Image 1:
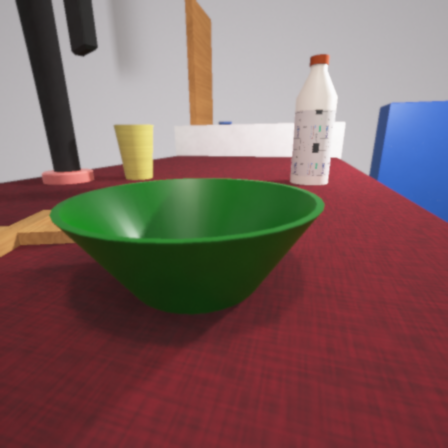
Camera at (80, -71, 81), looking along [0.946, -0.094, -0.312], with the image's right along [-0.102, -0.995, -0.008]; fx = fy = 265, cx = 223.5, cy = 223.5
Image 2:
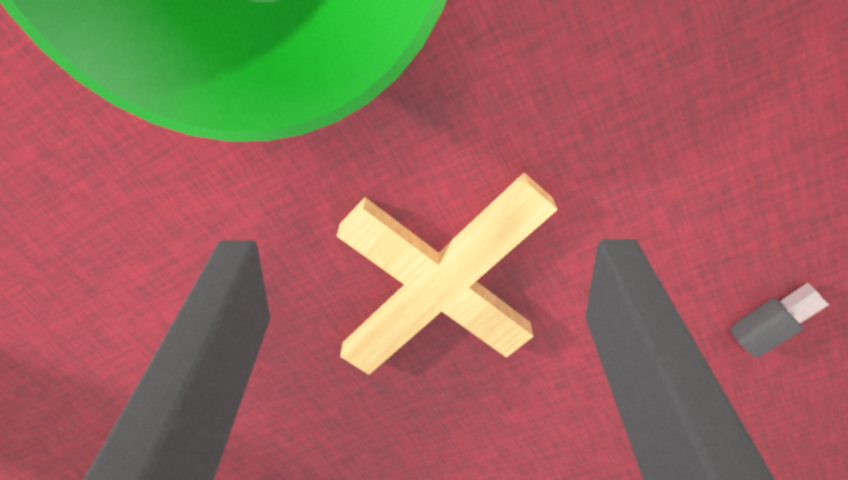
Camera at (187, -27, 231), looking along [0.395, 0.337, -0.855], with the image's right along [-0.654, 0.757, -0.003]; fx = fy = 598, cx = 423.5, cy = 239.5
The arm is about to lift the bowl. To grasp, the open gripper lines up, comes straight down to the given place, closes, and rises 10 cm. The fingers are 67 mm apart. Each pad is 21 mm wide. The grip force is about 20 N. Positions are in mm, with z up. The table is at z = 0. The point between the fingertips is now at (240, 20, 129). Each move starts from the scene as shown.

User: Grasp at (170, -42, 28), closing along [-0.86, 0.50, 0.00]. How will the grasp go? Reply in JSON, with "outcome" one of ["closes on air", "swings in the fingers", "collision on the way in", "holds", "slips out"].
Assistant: {"outcome": "swings in the fingers"}

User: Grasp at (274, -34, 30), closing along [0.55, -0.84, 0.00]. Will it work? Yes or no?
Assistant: No
